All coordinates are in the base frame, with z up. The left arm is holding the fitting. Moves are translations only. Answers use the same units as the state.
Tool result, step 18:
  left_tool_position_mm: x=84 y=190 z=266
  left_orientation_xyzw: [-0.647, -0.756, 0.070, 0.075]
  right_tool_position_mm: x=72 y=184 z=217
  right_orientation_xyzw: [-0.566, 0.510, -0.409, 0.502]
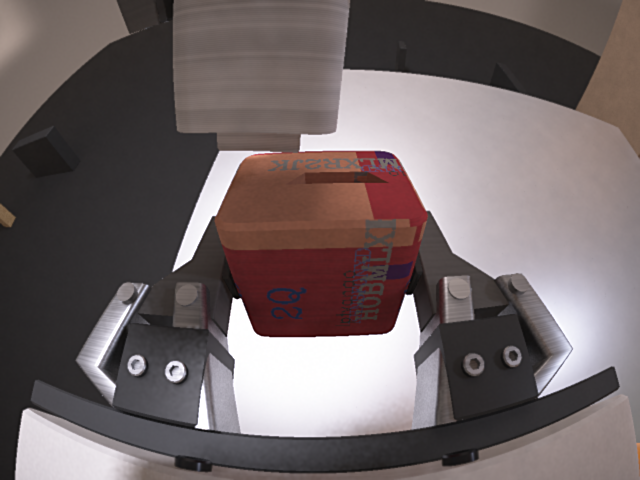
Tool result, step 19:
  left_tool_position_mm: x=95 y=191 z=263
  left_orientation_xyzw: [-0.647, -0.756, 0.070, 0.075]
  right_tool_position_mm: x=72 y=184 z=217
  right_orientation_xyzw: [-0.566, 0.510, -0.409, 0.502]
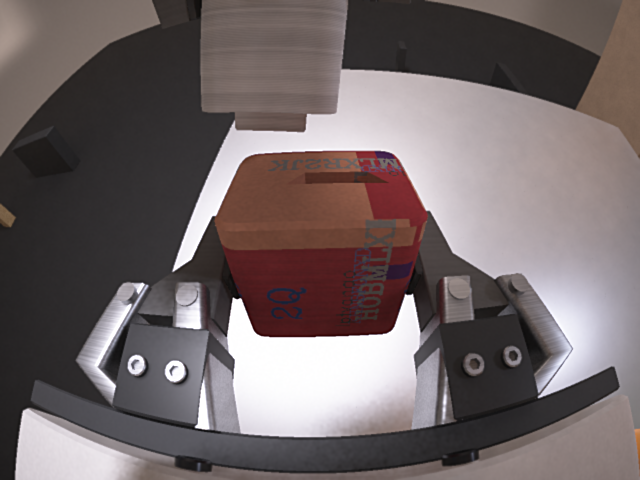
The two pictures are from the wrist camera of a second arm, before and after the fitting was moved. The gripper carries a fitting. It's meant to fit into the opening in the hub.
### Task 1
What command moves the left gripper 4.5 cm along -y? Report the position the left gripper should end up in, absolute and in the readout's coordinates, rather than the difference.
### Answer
x=95 y=146 z=263
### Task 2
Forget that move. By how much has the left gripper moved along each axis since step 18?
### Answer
x=11 y=1 z=-3
